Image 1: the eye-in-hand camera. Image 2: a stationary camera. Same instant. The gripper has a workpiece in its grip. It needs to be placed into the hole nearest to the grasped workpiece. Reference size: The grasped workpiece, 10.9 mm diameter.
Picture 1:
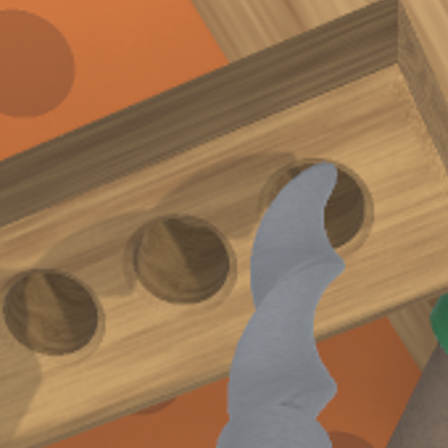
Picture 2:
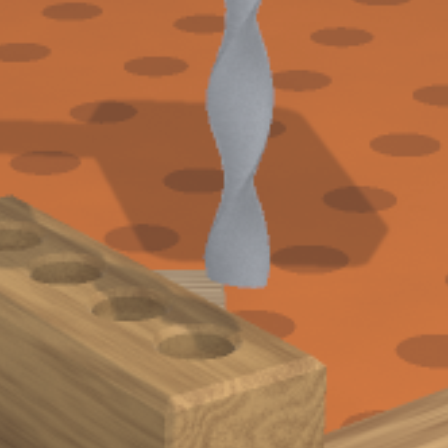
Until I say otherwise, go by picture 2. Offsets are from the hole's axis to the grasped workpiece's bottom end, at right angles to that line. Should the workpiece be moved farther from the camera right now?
No
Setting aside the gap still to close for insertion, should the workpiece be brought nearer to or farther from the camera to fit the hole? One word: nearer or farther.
nearer
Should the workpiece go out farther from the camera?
No
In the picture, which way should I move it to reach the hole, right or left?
left
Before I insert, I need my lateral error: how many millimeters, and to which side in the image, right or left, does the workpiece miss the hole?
6.6 mm, right
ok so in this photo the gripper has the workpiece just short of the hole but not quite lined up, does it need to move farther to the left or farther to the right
farther to the left
